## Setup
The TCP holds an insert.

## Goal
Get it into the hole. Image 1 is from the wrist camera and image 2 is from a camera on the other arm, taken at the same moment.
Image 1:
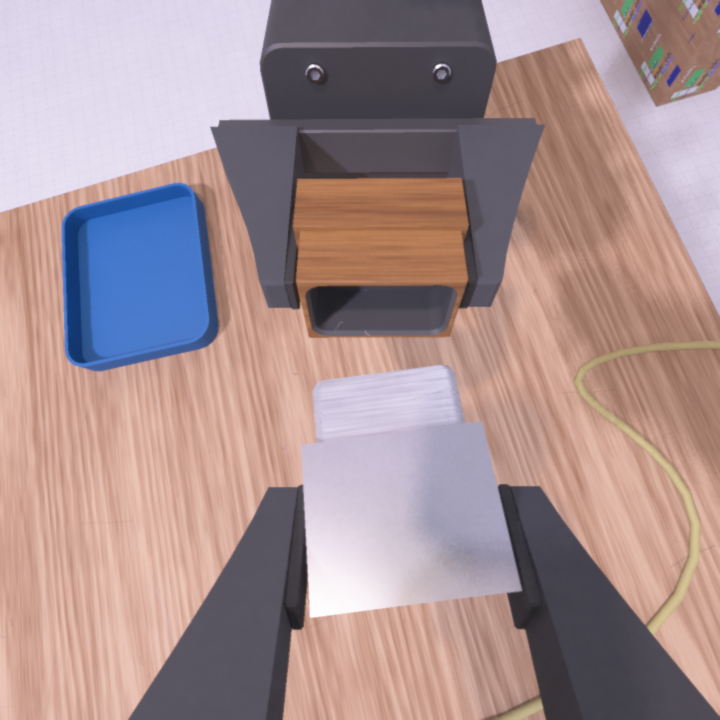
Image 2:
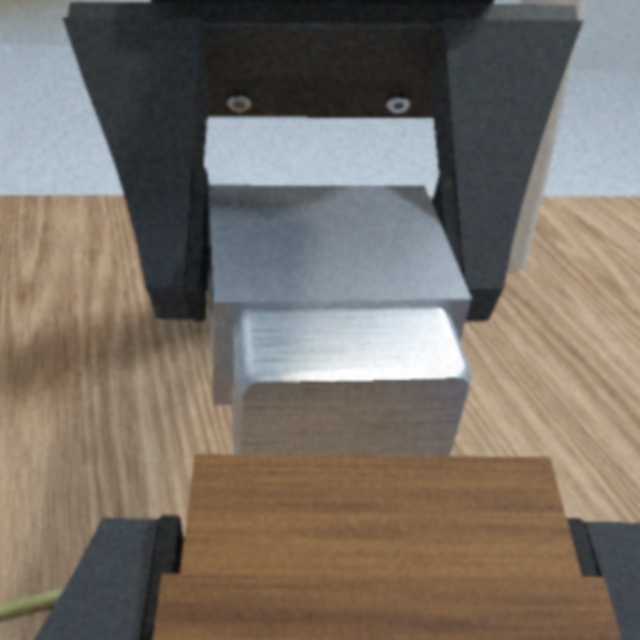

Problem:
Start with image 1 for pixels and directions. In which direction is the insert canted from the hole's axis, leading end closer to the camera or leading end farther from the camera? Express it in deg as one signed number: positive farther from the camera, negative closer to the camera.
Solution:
-3
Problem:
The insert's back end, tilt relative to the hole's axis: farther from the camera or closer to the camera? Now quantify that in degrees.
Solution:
Farther, 3 degrees
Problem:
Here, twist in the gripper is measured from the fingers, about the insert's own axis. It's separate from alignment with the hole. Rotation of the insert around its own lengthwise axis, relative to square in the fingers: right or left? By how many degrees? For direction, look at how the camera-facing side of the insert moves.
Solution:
Left, 4 degrees
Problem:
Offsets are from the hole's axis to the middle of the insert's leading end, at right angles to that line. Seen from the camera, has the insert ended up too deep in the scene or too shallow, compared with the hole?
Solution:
Too deep
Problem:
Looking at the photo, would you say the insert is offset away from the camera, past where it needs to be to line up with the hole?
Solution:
Yes
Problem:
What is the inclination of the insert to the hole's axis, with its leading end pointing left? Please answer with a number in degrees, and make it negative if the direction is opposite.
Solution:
6
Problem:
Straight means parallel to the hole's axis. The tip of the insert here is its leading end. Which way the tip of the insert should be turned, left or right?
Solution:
It should be turned to the right.
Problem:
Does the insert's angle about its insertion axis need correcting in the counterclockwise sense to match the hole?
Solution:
No.
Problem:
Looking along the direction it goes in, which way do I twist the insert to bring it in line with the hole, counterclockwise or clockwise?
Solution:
Twist it 4° clockwise.
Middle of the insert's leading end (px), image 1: [383, 386]
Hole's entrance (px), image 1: [380, 312]
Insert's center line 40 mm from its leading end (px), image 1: [410, 572]
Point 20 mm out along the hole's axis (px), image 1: [382, 386]
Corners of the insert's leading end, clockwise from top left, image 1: [313, 381], [451, 363], [443, 391], [325, 406]
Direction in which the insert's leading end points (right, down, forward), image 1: [-0.11, -0.90, 0.42]
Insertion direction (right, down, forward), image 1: [0.00, -0.88, 0.47]
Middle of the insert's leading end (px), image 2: [352, 424]
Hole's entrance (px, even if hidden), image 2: [365, 517]
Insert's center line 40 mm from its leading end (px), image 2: [316, 251]
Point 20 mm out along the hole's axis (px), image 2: [357, 388]
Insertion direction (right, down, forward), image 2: [-0.01, 0.67, -0.74]
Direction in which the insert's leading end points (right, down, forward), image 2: [0.10, 0.63, -0.77]
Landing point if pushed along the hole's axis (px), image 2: [358, 540]
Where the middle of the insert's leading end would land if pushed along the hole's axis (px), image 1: [381, 323]
